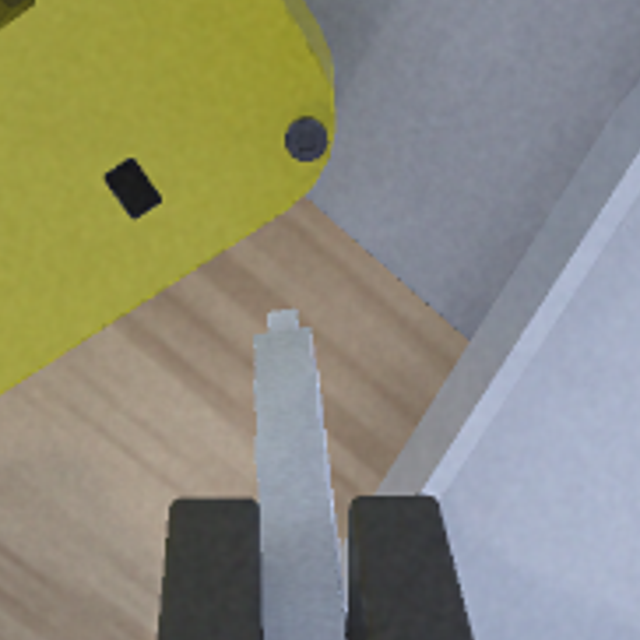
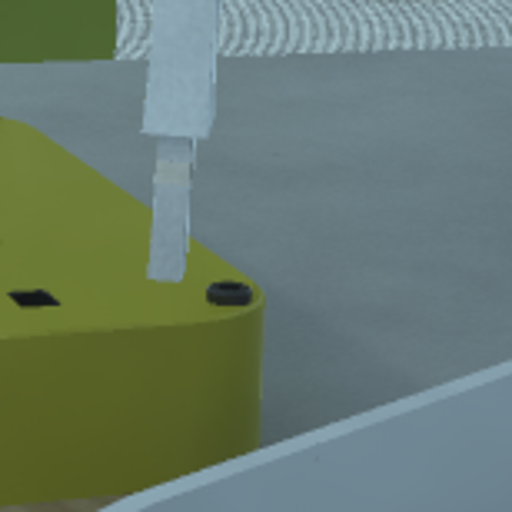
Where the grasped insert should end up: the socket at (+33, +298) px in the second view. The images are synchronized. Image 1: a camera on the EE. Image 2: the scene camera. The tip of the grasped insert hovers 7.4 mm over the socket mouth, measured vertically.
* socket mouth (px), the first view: [132, 188]
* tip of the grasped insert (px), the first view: [285, 331]
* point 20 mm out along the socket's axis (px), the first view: [114, 247]
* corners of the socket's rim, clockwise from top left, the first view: [103, 177], [132, 157], [162, 200], [133, 219]
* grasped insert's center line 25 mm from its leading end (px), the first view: [290, 410]
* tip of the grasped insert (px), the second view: [166, 275]
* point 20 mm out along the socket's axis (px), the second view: [35, 102]
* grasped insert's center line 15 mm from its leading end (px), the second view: [178, 116]
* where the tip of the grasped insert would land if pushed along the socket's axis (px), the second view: [164, 350]
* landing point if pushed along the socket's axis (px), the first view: [286, 307]
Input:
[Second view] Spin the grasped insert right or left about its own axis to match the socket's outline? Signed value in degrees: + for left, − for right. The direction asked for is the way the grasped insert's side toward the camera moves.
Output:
-25
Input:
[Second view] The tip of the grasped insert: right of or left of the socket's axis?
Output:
right
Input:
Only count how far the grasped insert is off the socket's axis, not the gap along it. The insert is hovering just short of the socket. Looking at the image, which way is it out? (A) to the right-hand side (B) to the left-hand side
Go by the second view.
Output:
A
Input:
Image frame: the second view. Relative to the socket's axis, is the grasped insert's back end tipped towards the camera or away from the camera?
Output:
away
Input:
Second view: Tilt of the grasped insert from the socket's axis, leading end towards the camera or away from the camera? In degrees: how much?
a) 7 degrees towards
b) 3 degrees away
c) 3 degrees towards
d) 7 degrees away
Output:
c
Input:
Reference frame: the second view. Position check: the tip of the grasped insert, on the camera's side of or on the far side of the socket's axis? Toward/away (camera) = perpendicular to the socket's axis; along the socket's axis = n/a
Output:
camera's side
